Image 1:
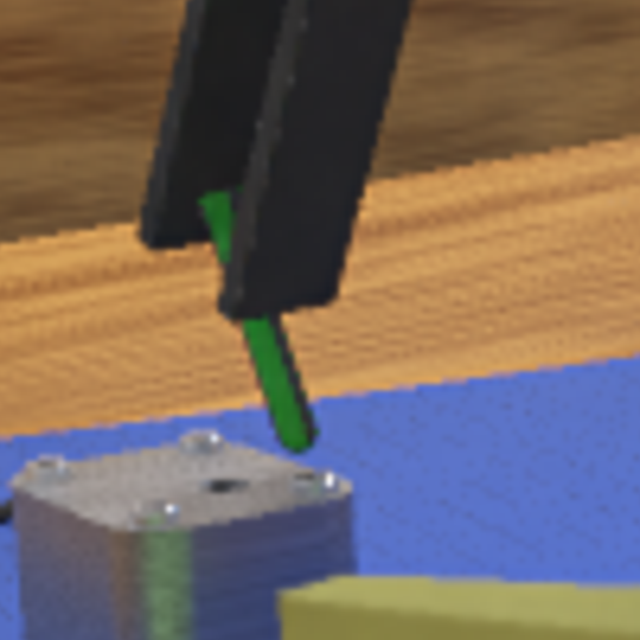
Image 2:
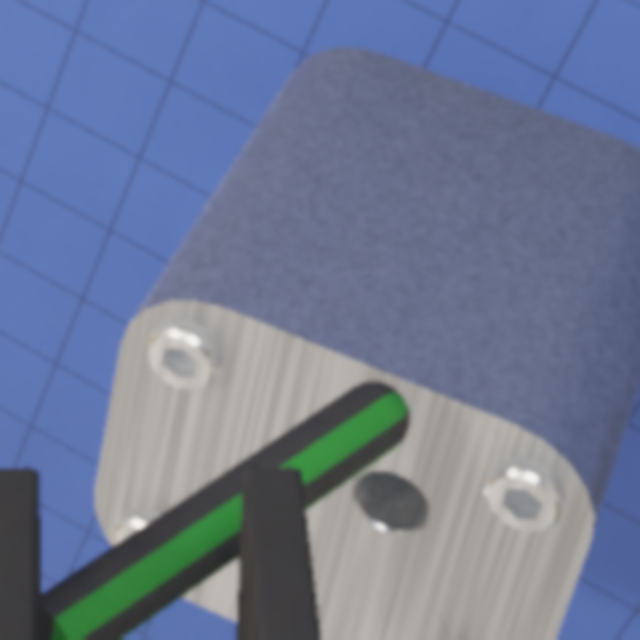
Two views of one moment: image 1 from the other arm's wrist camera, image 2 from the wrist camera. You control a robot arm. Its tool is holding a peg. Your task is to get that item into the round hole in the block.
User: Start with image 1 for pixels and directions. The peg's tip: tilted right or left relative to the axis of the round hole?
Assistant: Right
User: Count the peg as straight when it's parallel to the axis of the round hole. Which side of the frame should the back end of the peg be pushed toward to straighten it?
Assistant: Right
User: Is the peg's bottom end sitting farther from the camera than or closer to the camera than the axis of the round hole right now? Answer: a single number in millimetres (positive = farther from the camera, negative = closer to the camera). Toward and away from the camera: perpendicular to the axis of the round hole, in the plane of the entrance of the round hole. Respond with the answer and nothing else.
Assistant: 7
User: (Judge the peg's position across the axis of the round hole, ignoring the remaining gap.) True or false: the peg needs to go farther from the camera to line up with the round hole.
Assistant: False
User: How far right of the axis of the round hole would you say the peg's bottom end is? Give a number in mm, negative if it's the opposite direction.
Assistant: 10
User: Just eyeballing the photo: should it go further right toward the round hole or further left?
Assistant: It should go further left.
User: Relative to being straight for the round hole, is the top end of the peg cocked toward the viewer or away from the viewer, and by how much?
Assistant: Away from the viewer, 21°
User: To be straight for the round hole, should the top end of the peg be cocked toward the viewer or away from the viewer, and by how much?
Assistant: Toward the viewer, 21°
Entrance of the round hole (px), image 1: (224, 485)
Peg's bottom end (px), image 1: (303, 452)
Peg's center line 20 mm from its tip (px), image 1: (252, 299)
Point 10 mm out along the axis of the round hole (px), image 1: (219, 403)
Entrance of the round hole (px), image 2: (390, 502)
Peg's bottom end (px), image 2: (398, 401)
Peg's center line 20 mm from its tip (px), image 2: (201, 535)
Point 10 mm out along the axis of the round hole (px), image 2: (350, 594)
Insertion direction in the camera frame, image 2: [0.40, -0.43, 0.81]
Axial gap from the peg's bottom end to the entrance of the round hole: 2 mm
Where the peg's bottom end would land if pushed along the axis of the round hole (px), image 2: (405, 385)
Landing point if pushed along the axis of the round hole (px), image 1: (304, 467)
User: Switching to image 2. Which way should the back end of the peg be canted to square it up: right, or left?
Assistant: It should be canted right.
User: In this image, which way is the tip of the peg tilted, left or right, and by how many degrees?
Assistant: Right, 24 degrees
